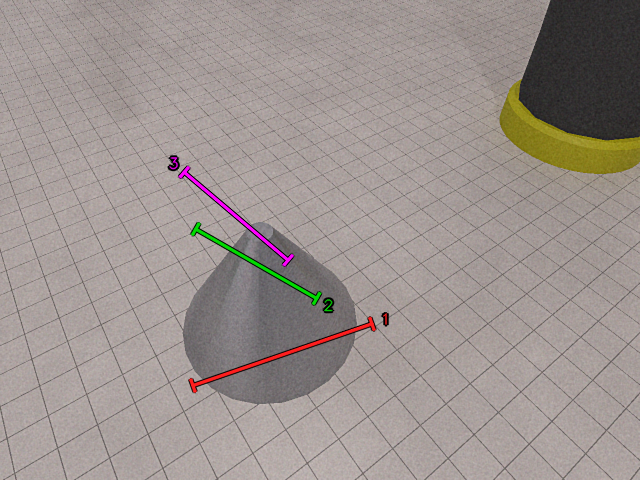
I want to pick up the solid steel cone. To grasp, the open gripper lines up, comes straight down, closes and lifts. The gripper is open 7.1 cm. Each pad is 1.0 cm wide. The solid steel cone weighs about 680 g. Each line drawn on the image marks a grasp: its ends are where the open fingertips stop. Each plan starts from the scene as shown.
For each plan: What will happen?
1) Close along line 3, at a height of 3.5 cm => A finger hits the solid steel cone on the way in.
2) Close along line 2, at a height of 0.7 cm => A finger hits the solid steel cone on the way in.
